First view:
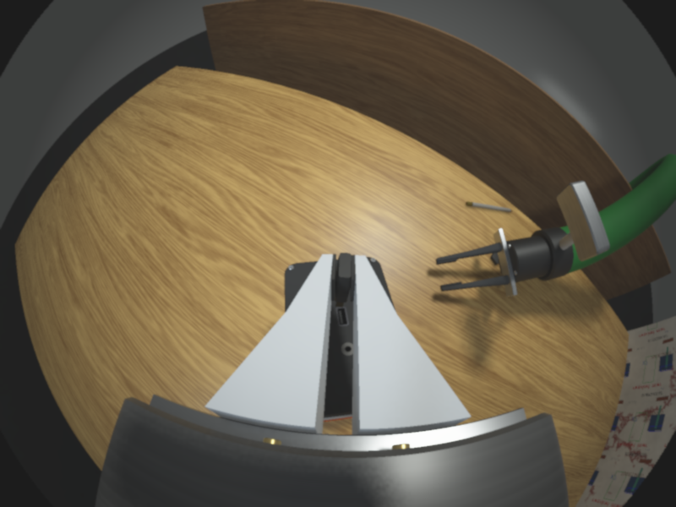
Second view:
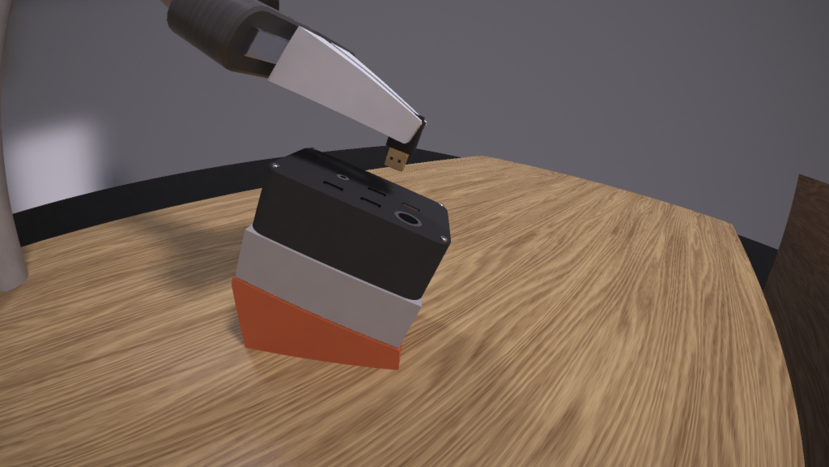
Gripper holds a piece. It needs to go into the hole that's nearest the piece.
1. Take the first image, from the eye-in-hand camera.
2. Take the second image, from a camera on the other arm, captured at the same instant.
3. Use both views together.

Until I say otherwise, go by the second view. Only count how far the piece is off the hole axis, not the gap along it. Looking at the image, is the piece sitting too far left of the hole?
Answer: No

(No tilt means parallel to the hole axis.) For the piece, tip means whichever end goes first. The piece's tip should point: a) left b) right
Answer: a

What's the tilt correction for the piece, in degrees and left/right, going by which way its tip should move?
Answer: 5° left

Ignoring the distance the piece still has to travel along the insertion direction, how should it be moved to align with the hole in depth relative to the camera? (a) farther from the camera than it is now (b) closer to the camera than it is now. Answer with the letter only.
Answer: b

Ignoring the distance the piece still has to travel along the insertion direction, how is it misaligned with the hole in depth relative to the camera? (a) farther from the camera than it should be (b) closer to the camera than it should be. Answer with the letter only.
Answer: a
